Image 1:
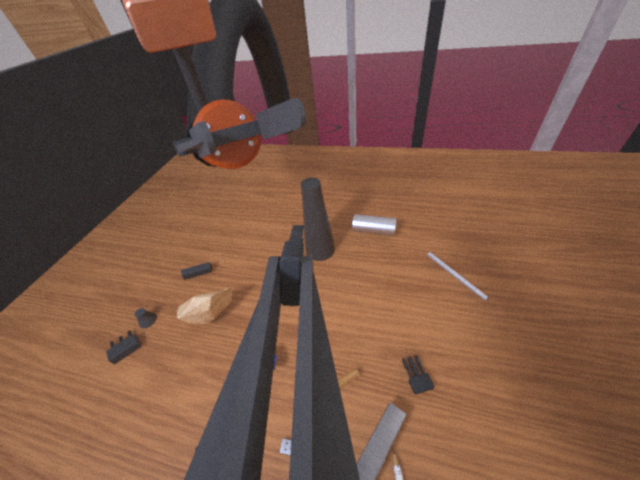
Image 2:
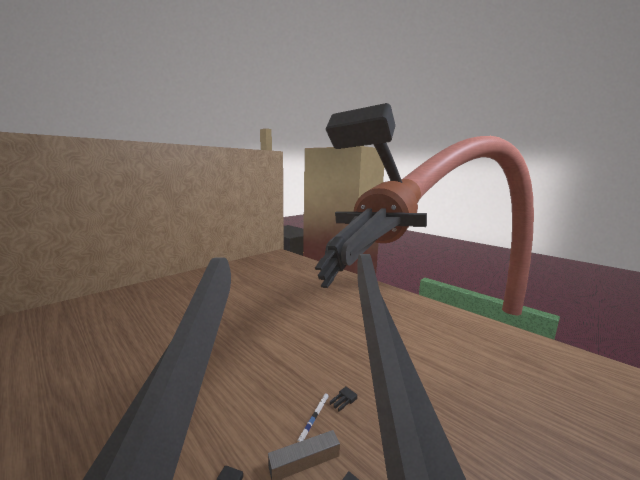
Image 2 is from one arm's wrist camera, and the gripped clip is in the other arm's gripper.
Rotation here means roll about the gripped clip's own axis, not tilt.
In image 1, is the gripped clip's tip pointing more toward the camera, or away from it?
away
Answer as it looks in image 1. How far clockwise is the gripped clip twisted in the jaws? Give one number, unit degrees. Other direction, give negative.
4
